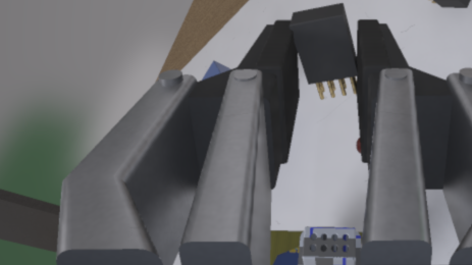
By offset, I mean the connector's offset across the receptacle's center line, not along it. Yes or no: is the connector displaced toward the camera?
No
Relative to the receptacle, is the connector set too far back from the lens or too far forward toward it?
Too far back from the lens, 29.9 mm.
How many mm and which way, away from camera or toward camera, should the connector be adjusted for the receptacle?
29.9 mm toward the camera.
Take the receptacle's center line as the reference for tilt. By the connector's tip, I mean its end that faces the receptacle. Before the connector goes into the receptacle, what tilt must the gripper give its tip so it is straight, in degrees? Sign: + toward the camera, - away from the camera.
-14.1°
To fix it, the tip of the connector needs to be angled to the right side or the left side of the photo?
It needs to be angled to the left side.
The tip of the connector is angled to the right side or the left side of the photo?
It is angled to the right side.
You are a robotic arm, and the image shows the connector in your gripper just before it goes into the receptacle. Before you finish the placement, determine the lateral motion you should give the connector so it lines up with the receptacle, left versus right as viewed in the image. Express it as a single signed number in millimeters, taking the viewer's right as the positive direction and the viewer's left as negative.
-4.6 mm
